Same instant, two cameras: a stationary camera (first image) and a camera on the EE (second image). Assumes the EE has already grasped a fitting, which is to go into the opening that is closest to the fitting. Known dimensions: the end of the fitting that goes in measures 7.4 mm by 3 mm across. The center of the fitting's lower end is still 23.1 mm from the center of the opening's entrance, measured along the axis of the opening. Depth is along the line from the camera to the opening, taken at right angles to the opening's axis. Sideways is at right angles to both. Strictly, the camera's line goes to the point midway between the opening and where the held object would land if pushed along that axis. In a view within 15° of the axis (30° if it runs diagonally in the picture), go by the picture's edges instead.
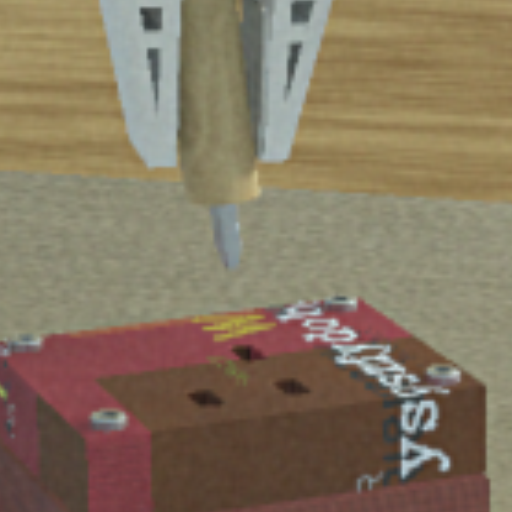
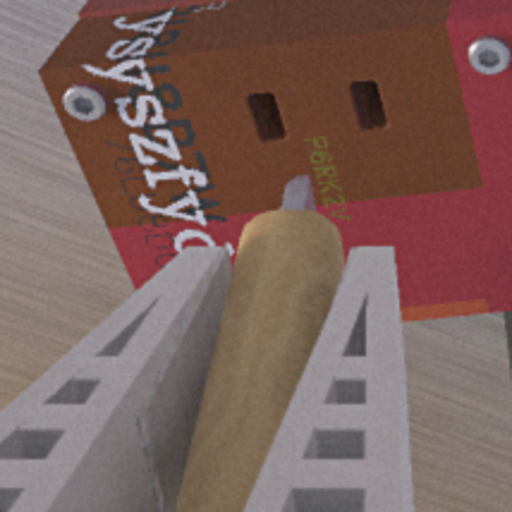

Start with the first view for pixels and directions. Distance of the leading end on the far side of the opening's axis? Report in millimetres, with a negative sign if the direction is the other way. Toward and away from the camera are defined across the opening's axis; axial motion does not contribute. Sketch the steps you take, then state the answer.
The first view: leading end at [230, 266], opening at [205, 397]
The second view: leading end at [305, 186], opening at [368, 106]
Let g be the gap along the axis, d the offset away from the first view's camera, and s the offset to the right in the first view
s ≈ 4.4 mm
In the first view it looks 21.2 mm out along the axis: 0.95 g + 0.32 d = 21.2
In the second view it looks 12.0 mm out along the axis: 0.58 g + 0.81 d + 0.09 s = 12.0
Solving: g = 23.0 mm, d = -2.2 mm
=> -2.2

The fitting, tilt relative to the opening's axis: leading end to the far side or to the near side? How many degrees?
1° to the near side

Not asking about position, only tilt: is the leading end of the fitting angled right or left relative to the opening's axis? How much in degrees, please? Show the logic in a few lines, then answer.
Leading end at [230, 266]
30 mm back along its center line: [209, 86]
If it were straight, that would be at [228, 86]
The difference has a component of 18.9 px left
At about 6.22 px/mm, that's 18.9 / 6.22 = 3.0 mm
Its tail end leans asin(3.0 / 30) = 6° that way, so its leading end points right
=> 6° right
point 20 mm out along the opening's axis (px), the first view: [203, 281]
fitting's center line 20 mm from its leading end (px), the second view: [284, 302]
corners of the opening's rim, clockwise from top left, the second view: [348, 84], [375, 80], [388, 128], [362, 131]
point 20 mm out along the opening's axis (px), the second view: [343, 191]
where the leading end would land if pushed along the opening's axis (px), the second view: [340, 87]
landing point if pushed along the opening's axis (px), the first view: [232, 402]

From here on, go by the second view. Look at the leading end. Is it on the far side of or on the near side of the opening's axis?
near side

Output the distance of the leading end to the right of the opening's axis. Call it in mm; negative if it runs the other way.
-4.7
